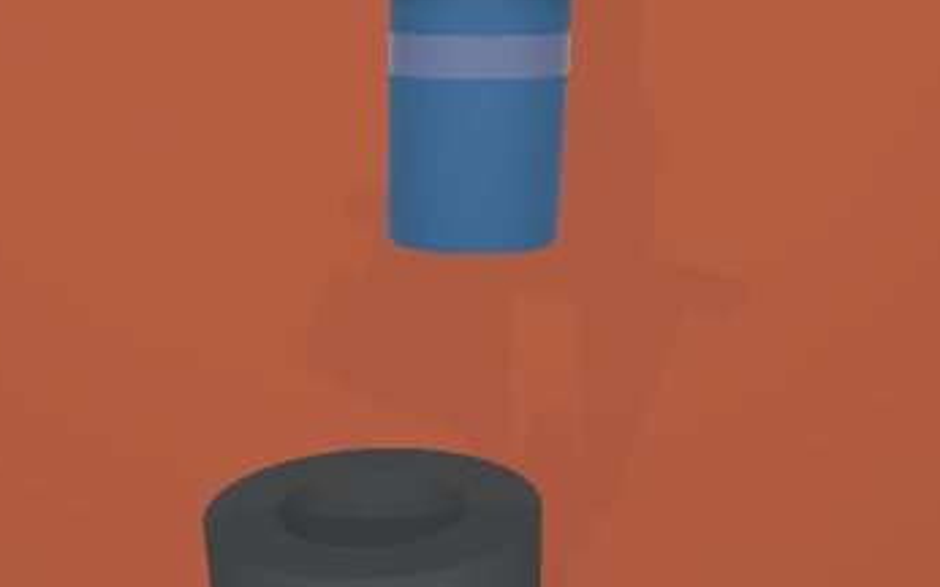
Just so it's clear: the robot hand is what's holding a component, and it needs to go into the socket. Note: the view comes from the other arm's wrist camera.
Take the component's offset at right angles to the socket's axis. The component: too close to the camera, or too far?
Too far
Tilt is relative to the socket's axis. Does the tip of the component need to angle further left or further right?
Further right
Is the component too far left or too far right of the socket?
right
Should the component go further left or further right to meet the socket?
left
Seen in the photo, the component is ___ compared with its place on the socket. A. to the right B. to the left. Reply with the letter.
A
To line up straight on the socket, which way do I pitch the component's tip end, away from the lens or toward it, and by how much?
Away from the lens, 4°
